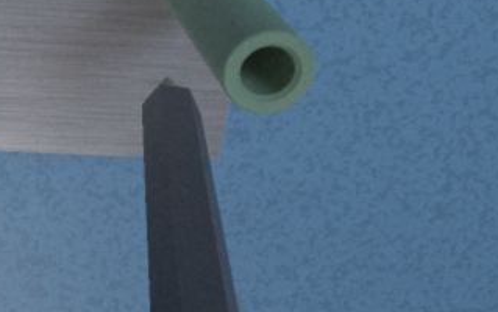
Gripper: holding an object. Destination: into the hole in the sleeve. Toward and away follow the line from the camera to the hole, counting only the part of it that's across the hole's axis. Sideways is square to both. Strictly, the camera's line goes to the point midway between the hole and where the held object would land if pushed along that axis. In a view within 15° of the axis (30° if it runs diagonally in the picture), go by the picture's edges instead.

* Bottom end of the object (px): (167, 79)
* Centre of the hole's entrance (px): (269, 73)
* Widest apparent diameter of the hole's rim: 57 px
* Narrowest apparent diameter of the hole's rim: 48 px
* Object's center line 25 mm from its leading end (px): (173, 130)
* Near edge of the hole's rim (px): (255, 53)
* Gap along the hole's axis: 1.5 mm
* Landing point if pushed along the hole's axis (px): (165, 75)
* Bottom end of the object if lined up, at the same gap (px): (272, 76)
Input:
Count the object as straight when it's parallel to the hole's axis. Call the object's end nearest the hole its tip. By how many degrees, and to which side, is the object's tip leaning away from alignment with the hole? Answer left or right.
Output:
7 degrees, right
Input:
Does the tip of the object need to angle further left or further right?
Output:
Further left
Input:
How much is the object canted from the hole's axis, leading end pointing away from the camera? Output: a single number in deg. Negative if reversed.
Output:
+13
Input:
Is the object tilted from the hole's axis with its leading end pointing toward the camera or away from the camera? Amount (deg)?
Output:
13 deg away
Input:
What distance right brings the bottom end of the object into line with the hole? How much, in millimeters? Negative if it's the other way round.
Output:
+17.4
